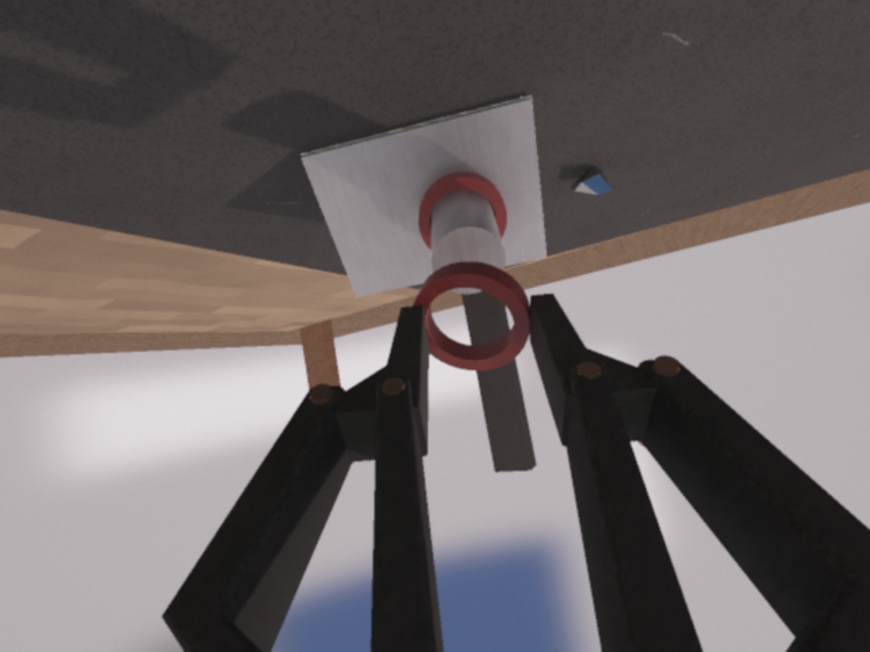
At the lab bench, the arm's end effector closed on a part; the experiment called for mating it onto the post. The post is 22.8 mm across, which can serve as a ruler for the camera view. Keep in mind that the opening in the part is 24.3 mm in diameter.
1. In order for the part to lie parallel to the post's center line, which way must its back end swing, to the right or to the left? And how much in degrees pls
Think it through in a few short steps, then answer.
Leading end at (472, 311)
10 mm back along its center line: (467, 332)
If it were straight, that would be at (475, 332)
The difference has a component of 8.0 px to the left
At about 3.76 px/mm, that's 8.0 / 3.76 = 2.1 mm
Its back end leans asin(2.1 / 10) = 12° that way, so its leading end points to the right
=> right, 12 deg
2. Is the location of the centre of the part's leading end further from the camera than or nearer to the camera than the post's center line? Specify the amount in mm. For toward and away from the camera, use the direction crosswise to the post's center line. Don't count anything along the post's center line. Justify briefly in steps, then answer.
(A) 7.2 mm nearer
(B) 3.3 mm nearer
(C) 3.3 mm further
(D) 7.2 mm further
Leading end at (472, 311), post at (468, 262)
Gap along the axis ≈ 16.6 mm
Pushed straight on, it lands at (468, 282)
Its miss has a component of 20.3 px further from the camera
Scale that way ≈ 2.83 px/mm
Offset = 20.3 / 2.83 = 7.2 mm
=> D
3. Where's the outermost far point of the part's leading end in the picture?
(478, 355)
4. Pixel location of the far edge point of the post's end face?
(472, 293)
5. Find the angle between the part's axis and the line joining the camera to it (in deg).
35 deg
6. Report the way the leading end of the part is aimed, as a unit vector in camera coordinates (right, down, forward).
[0.21, -0.58, 0.79]
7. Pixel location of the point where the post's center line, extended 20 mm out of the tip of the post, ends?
(473, 296)
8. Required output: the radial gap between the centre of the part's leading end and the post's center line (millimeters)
7.2 mm
